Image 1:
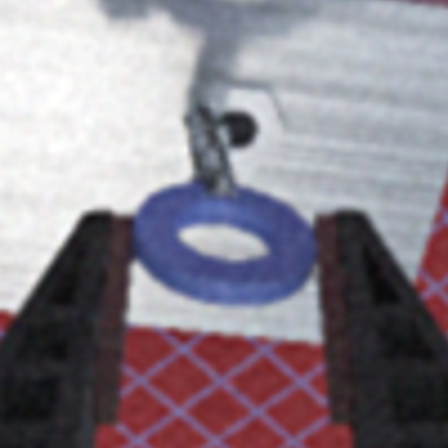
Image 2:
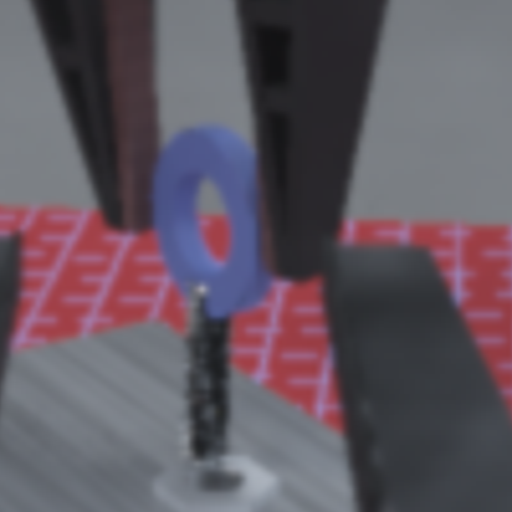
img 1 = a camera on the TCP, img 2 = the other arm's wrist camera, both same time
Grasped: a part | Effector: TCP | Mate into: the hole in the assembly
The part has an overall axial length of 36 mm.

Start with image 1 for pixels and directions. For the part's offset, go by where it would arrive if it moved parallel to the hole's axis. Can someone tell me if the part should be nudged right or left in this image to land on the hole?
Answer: It should be nudged right.
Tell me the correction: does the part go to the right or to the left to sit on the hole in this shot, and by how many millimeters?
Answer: To the right, 3.7 millimeters
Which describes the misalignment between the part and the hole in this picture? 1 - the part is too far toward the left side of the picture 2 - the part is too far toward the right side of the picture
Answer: 1
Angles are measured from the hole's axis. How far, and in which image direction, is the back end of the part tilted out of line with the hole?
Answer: 2° to the right
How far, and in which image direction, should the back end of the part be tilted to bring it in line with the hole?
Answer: 2° to the left
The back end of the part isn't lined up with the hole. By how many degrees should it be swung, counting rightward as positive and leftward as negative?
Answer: -2°
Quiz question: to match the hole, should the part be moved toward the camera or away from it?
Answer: Away from it
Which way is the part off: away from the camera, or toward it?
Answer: toward
